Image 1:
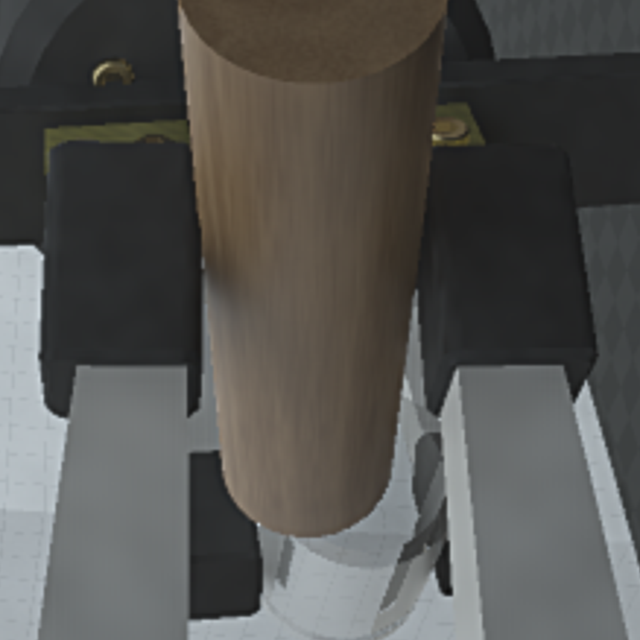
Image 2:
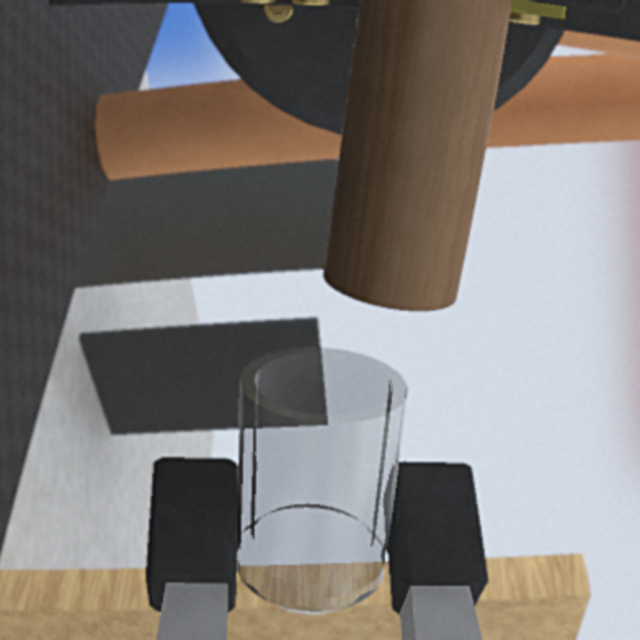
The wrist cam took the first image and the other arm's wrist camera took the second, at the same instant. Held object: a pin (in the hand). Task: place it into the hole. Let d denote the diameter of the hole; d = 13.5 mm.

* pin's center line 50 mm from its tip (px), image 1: (312, 53)
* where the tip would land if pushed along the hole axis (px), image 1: (297, 506)
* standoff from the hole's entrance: 9.6 mm
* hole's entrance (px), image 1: (365, 475)
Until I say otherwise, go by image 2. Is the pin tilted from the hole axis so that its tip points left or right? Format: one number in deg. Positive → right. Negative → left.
-4.4
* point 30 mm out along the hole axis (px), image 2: (343, 70)
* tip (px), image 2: (390, 284)
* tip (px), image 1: (307, 458)
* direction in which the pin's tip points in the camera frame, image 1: [0.06, 0.56, 0.82]
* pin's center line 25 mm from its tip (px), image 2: (432, 24)
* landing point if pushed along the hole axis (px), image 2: (381, 373)
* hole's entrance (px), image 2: (324, 382)
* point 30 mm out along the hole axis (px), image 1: (416, 297)
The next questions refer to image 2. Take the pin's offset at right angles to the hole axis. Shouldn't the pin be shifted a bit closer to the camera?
Yes
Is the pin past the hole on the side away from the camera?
Yes
